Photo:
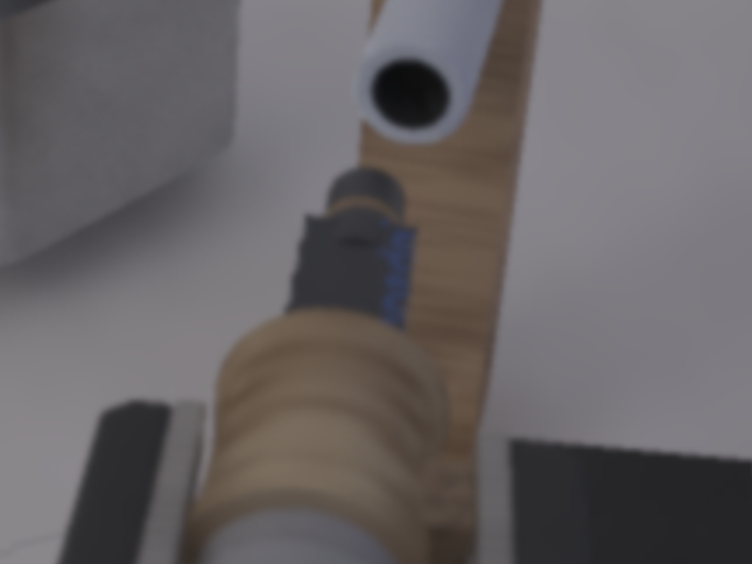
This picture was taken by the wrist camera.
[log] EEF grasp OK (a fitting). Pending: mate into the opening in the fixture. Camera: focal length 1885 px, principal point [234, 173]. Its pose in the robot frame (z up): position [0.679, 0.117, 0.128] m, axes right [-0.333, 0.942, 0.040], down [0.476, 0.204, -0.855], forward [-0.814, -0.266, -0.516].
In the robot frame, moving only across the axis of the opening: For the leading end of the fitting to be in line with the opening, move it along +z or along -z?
+z

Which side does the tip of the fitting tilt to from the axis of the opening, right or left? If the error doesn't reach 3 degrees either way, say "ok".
Left

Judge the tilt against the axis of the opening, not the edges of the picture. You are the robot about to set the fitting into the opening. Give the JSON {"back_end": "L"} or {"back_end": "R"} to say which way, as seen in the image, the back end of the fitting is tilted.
{"back_end": "R"}

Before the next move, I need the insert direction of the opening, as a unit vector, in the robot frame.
[-1.00, -0.09, 0.00]

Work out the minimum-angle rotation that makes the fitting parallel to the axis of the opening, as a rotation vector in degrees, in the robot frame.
[0, 0, -6]

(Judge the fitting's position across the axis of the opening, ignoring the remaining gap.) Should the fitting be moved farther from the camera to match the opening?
No
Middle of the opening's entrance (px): [410, 94]
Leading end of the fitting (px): [367, 199]
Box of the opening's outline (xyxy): [369, 57, 451, 130]
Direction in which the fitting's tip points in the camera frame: [0.15, -0.51, 0.85]
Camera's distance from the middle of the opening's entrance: 14.9 cm
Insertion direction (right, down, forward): [0.25, -0.49, 0.83]
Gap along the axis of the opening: 11.8 mm
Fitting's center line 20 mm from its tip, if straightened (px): [309, 354]
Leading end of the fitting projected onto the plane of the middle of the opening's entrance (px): [394, 124]
